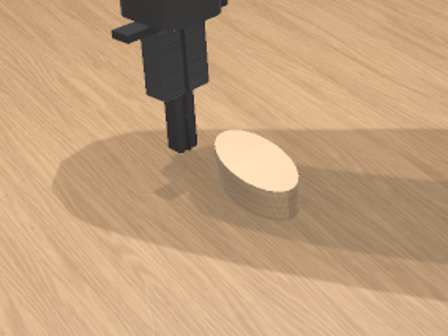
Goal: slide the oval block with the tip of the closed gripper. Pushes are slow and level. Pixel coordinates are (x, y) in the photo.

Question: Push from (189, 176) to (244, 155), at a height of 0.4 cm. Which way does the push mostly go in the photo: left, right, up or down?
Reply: right

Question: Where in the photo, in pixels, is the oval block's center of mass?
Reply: (256, 173)

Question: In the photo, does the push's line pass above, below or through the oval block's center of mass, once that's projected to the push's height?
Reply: Above it

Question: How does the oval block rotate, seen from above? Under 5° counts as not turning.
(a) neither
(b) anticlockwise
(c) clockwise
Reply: c
